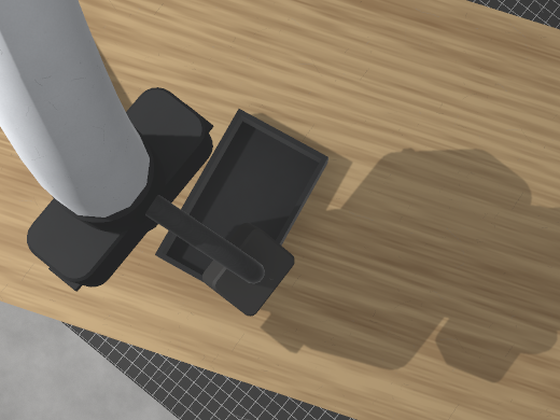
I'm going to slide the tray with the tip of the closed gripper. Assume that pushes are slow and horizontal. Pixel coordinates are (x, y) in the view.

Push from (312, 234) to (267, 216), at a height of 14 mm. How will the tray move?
It slides along with almost no turn.
